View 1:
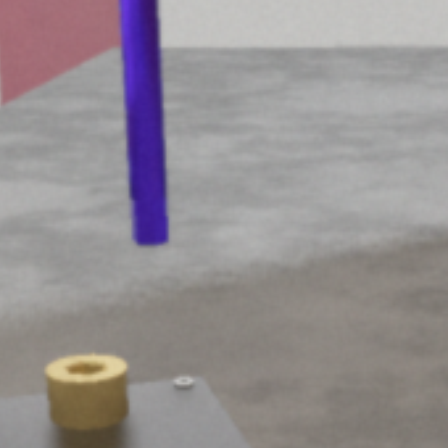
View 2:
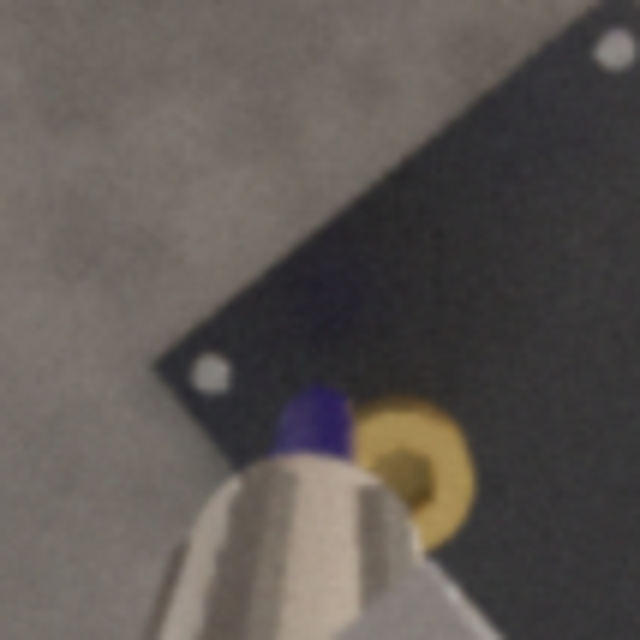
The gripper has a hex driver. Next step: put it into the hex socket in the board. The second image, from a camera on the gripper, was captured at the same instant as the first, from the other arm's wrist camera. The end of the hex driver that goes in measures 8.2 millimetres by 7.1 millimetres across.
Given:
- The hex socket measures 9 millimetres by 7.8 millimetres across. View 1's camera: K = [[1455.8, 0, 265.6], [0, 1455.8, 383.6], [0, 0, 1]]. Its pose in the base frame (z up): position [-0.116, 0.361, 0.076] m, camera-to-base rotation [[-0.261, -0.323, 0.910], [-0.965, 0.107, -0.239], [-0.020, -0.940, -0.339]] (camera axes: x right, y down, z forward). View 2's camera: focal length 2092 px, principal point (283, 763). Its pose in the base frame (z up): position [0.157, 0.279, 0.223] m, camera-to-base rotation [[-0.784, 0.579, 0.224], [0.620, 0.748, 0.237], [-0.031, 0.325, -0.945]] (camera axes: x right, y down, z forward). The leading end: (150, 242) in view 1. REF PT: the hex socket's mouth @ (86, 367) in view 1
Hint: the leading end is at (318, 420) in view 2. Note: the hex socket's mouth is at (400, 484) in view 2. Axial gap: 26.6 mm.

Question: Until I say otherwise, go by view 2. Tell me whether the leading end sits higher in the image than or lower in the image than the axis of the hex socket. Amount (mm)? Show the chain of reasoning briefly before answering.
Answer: Leading end at (318, 420), hex socket at (400, 484)
Gap along the axis ≈ 26.6 mm
Pushed straight in, it lands at (321, 382)
Its miss has a component of 101.2 px up in the image
Scale that way ≈ 8.3 px/mm
Offset = 101.2 / 8.3 = 12.2 mm
So: Higher, 12.2 mm
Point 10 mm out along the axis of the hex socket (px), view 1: (83, 324)
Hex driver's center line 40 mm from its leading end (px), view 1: (141, 52)
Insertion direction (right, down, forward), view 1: [0.02, 0.94, 0.34]
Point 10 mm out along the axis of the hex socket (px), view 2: (401, 501)
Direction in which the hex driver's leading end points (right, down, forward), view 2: [0.03, -0.32, 0.95]
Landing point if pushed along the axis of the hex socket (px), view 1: (156, 360)
